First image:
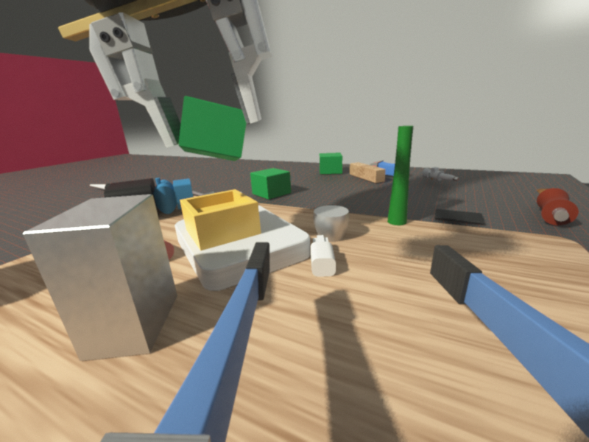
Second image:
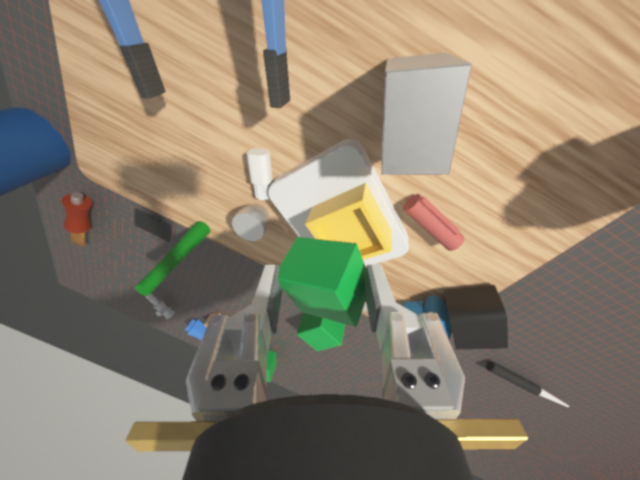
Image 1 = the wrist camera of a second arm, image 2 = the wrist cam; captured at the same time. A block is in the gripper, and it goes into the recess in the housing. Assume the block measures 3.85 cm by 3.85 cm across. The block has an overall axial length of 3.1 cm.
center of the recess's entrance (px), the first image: (217, 200)
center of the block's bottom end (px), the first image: (210, 154)
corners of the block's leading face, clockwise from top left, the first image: (179, 147), (239, 158), (234, 161), (184, 151)
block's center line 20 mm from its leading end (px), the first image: (214, 125)
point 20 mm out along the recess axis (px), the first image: (213, 175)
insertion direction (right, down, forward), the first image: [0.05, 0.93, 0.37]
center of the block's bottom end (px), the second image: (335, 259)
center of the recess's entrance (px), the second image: (348, 238)
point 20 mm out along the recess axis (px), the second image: (344, 255)
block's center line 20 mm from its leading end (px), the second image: (322, 287)
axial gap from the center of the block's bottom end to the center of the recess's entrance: 37 mm
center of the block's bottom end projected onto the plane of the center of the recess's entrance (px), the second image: (344, 225)
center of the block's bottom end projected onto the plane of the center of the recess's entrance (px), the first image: (218, 204)
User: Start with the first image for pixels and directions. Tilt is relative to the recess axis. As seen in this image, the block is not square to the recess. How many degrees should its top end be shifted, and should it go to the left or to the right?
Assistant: 16 degrees, to the left
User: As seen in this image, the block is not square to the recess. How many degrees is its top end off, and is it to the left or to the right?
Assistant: 16 degrees, to the right
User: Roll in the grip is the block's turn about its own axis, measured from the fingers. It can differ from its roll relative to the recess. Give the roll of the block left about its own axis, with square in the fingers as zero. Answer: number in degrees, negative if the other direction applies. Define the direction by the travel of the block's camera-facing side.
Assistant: -21
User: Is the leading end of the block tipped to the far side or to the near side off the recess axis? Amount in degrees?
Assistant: 11 degrees to the near side
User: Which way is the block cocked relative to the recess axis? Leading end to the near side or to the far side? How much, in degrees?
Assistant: 11 degrees to the near side
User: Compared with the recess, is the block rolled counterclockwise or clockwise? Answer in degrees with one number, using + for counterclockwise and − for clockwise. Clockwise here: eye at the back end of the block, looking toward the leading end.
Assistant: -16
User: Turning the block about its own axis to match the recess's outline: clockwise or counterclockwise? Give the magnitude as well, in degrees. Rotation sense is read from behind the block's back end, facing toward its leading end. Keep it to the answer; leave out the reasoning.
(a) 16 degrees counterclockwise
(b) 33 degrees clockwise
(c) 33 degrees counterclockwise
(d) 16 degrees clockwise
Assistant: a
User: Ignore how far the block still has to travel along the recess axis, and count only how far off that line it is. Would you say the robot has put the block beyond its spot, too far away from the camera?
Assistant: No
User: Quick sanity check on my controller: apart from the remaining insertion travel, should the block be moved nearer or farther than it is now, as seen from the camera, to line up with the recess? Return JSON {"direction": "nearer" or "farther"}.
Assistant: {"direction": "farther"}
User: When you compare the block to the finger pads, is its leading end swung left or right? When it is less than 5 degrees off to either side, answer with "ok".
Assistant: left
